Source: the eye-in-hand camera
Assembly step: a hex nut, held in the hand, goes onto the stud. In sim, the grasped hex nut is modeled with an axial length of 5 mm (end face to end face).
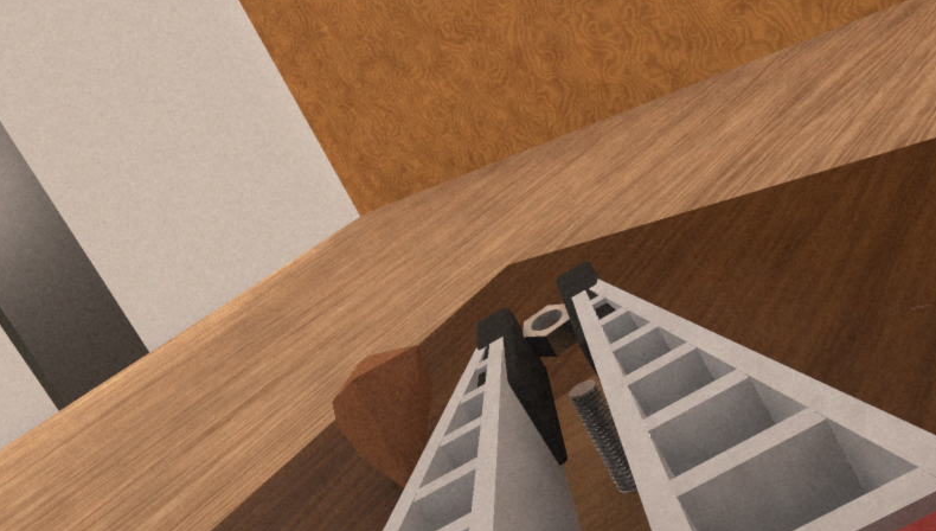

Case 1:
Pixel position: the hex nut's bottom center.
(558, 341)

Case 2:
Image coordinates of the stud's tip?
(582, 388)

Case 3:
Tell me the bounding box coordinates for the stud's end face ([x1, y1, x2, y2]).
[568, 379, 596, 397]

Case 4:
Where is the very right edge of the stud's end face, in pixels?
(595, 381)

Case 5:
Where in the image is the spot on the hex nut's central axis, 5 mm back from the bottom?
(546, 320)

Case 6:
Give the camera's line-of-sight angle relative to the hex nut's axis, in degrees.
62°

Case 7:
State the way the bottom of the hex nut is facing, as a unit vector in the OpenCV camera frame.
[0.47, 0.81, 0.36]

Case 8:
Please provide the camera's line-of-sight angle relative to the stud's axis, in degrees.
68°

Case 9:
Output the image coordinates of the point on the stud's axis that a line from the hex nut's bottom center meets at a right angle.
(559, 345)

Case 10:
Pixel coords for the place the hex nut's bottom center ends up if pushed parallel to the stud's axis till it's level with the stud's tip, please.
(580, 383)

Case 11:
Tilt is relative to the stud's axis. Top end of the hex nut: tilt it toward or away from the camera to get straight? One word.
away

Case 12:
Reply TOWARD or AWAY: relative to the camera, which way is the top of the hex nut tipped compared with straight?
TOWARD

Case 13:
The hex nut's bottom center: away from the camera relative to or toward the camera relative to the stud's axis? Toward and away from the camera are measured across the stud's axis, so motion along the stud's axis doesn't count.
away

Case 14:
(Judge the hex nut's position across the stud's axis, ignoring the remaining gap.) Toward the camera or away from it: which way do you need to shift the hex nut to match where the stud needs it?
Toward
